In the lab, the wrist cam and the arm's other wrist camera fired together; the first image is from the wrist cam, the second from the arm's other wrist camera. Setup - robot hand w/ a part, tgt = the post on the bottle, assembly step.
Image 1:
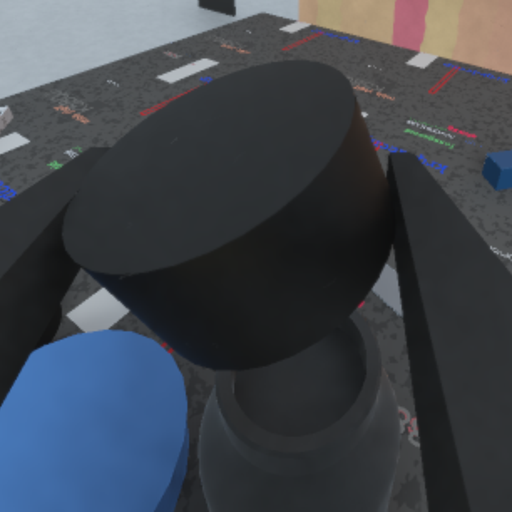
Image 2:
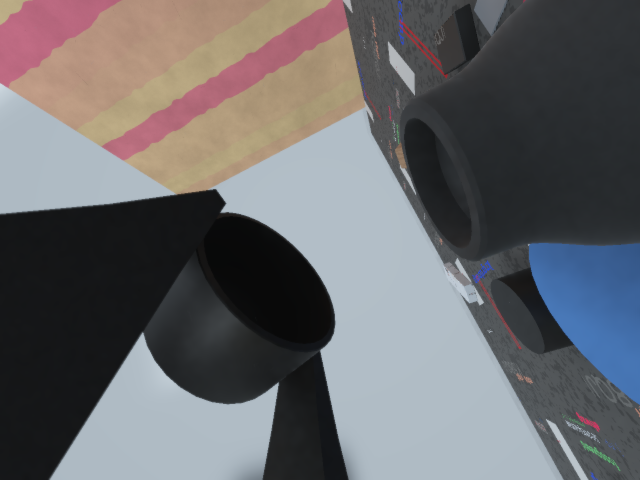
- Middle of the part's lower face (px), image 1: [275, 237]
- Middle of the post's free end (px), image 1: [300, 358]
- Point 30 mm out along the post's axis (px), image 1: [297, 285]
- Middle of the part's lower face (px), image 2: [276, 272]
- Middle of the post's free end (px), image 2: [432, 185]
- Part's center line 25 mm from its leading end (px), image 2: [229, 318]
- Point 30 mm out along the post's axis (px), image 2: [331, 229]
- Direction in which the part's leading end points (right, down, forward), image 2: [0.69, -0.66, -0.30]
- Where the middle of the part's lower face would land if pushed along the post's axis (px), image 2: [442, 203]
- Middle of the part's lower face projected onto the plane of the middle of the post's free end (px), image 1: [284, 373]
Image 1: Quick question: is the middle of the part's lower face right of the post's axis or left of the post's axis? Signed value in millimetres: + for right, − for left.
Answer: -4
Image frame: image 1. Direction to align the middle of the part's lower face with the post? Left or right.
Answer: Right
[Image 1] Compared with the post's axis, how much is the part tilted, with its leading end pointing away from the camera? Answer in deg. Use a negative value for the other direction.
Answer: 1
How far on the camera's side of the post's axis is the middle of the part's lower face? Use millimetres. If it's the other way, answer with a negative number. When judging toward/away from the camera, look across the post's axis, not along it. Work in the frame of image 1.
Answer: 3
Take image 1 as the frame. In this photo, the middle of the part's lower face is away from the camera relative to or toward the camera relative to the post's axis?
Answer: Toward
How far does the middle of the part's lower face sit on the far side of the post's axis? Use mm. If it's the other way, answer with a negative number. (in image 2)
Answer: -2
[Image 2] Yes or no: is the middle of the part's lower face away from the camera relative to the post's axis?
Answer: No
